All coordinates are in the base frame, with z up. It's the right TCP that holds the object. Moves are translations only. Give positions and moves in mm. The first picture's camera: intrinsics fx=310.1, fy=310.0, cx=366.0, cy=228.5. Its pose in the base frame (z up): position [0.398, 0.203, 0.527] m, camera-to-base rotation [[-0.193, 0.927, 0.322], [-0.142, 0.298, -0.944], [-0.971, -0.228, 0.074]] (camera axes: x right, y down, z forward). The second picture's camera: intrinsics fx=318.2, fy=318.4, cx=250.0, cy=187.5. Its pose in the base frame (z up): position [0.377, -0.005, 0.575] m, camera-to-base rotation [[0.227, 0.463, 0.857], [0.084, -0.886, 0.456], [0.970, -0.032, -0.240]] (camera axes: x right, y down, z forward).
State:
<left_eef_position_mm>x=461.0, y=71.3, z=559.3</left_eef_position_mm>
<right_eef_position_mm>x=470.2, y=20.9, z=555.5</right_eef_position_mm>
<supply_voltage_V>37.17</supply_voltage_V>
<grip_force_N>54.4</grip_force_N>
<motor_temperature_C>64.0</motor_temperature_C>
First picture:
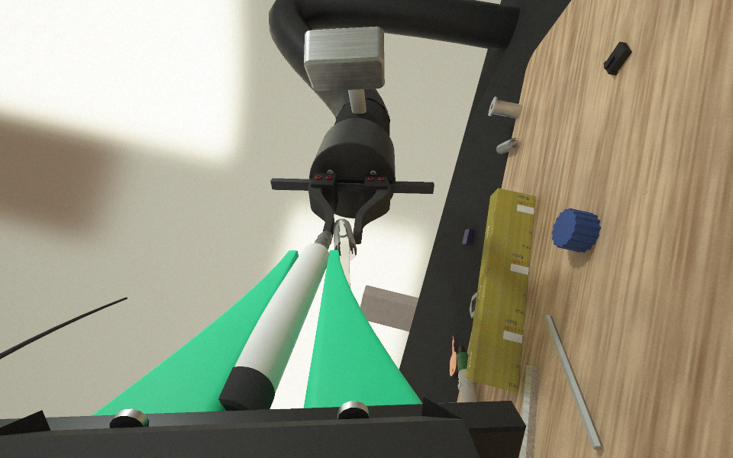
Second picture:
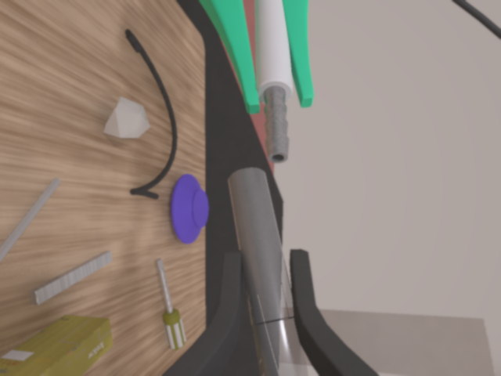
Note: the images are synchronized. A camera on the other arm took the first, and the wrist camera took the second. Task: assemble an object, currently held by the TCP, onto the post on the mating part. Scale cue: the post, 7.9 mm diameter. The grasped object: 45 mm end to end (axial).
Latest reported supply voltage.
37.17 V
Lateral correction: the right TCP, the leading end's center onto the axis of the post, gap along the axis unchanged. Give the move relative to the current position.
x=-7.2, y=1.0, z=11.7
